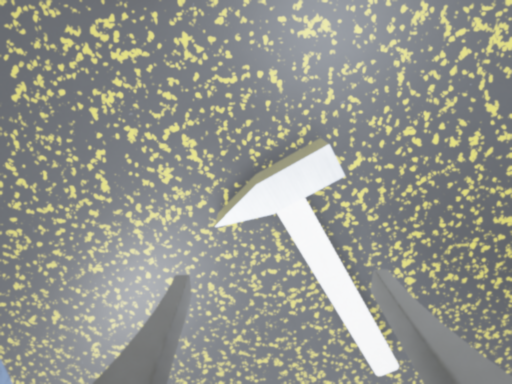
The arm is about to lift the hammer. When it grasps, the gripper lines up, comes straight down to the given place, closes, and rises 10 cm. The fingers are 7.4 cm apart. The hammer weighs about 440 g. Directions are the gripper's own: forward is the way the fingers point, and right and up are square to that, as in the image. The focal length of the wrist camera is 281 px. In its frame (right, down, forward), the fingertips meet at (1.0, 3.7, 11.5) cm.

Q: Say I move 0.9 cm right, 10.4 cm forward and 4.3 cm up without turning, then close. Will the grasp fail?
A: Yes.

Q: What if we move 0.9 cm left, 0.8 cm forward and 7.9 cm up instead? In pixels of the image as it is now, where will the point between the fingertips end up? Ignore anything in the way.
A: (256, 74)

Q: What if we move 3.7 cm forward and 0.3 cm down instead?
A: (274, 242)
